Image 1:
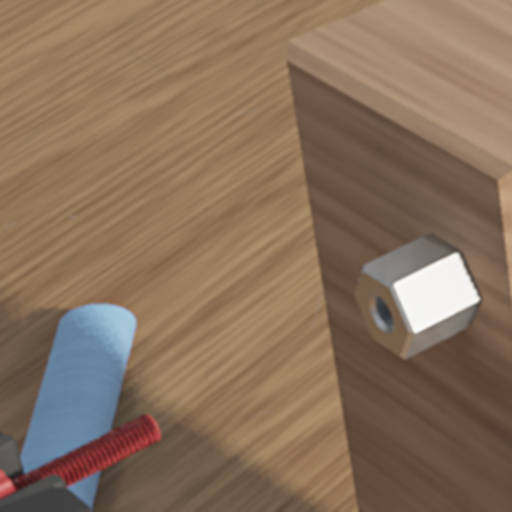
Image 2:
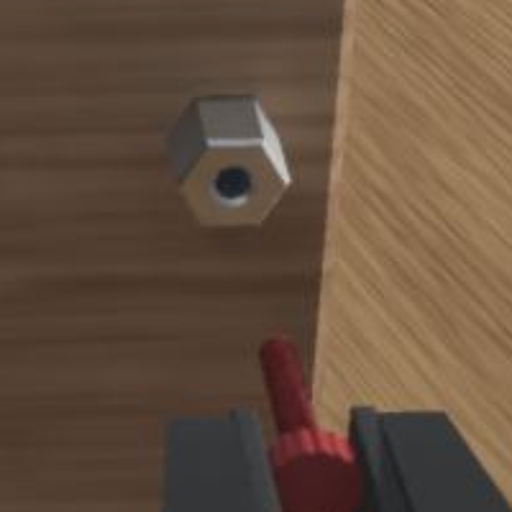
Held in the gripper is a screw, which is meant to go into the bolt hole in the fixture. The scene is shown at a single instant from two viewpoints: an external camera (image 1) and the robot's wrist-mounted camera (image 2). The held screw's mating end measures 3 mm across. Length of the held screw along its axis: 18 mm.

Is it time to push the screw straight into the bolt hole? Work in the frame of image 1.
Yes. It's lined up and straight, so guide it straight in.

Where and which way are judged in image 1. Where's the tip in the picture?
[152, 427]

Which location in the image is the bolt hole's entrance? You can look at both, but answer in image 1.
[381, 313]

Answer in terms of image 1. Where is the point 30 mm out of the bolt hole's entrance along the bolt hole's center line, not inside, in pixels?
[113, 447]

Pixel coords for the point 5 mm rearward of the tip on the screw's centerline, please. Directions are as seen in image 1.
[104, 451]

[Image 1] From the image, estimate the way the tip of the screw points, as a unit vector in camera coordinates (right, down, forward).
[0.74, -0.36, 0.56]

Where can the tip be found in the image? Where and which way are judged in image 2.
[276, 351]

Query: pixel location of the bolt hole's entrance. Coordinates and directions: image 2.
[233, 185]

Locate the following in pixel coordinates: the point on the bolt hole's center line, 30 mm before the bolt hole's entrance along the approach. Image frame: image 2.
[283, 382]

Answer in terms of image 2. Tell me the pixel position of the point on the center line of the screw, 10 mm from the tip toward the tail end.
[296, 427]

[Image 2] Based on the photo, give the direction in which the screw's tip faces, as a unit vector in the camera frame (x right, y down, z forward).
[-0.04, -0.54, 0.84]

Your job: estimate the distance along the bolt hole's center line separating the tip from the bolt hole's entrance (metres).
0.0259 m

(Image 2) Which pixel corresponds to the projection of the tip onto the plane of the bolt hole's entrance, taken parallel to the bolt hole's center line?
[233, 184]

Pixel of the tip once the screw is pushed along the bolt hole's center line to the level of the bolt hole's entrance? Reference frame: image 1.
[381, 313]
